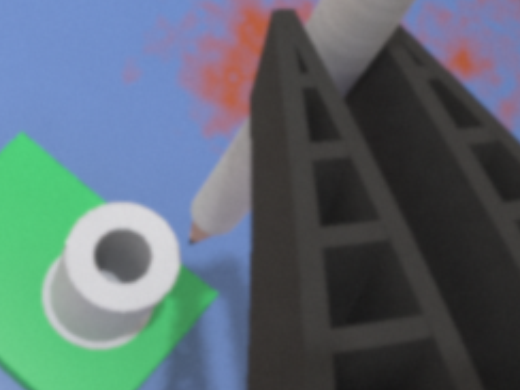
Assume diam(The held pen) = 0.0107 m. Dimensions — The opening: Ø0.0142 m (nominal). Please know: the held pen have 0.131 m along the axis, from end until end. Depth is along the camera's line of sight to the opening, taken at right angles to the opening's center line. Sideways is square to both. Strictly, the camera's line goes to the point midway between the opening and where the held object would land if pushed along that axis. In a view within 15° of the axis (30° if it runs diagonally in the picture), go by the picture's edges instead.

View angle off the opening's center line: 18.0 degrees
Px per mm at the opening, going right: 4.1
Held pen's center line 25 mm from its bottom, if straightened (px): (218, 208)
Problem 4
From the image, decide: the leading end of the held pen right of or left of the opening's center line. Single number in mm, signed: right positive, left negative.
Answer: 11.5
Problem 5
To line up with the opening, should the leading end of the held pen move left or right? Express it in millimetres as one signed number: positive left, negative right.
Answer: 11.5
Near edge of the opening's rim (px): (106, 278)
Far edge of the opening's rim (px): (139, 233)
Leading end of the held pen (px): (191, 242)
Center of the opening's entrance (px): (123, 255)
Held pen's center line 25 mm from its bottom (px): (218, 208)
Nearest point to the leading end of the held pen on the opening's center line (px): (131, 242)
